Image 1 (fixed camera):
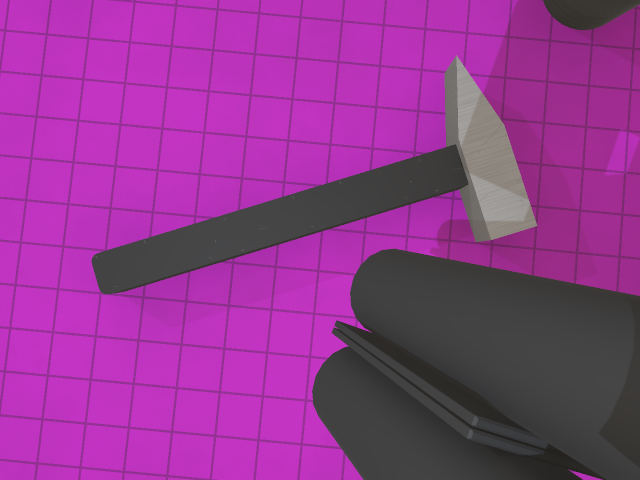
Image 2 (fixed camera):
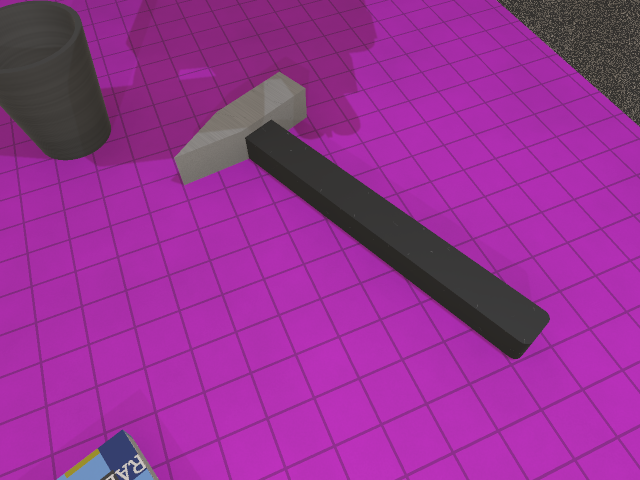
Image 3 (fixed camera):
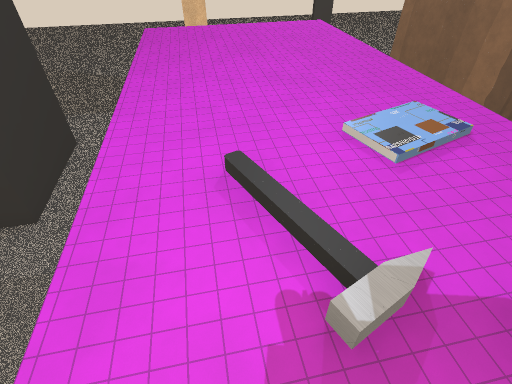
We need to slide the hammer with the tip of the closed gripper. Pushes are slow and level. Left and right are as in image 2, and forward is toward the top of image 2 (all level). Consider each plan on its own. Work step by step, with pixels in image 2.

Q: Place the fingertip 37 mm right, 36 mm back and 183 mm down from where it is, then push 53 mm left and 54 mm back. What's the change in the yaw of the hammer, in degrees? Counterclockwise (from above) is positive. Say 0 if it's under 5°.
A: Center of mass: (264, 134)
Path: (472, 206) to (386, 291)
Looking along the push, its line passes 132 mm left of the center of mass.
Pushing on the left turns it clockwise.
Answer: -23

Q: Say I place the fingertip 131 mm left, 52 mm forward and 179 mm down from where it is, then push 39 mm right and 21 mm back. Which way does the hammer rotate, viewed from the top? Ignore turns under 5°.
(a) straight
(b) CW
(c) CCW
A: Center of mass: (264, 134)
Path: (196, 100) to (253, 121)
Looking along the push, its line passes 1 mm left of the center of mass.
That leaves almost no lever to turn it.
Answer: a
